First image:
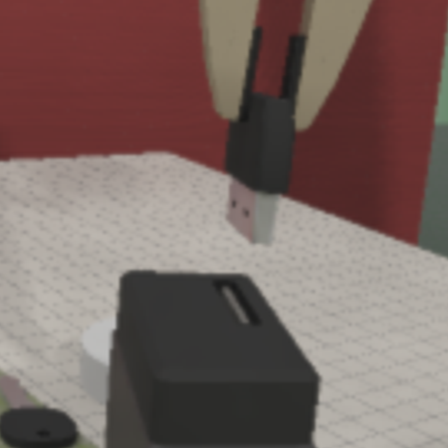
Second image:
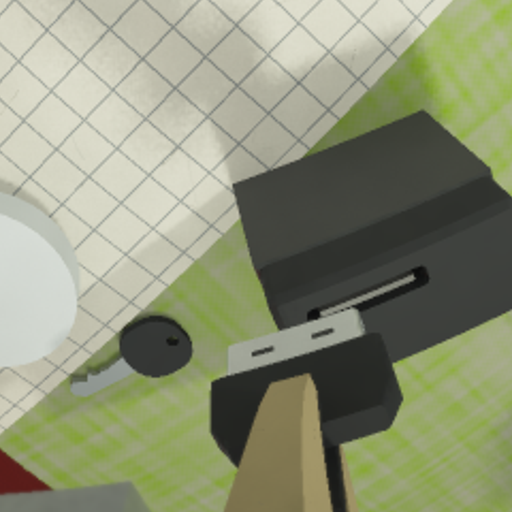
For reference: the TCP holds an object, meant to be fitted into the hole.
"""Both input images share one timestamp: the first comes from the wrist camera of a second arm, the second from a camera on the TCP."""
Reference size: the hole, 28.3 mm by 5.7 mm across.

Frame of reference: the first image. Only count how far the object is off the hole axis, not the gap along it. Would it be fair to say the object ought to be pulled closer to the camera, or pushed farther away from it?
pulled
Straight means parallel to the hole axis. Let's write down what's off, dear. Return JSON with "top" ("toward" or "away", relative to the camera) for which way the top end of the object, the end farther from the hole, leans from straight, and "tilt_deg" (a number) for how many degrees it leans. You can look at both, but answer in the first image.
{"top": "away", "tilt_deg": 6}
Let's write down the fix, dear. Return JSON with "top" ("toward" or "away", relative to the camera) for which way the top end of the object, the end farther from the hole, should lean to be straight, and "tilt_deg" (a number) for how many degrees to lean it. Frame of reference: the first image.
{"top": "toward", "tilt_deg": 6}
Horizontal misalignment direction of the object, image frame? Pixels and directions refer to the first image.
right
